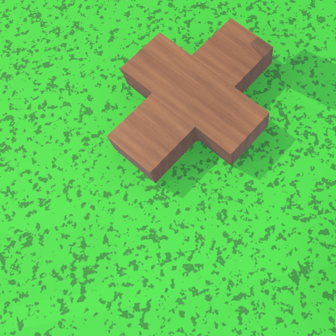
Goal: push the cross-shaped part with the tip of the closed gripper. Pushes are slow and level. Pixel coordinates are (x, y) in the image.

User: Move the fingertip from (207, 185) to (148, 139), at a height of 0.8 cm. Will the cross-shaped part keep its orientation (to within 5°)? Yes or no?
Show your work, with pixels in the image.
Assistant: In the image, it goes mostly left.
The center of mass is at (194, 97).
The push's line passes below the center of mass.
Pushing left, below the center of mass, turns it clockwise.
Answer: No
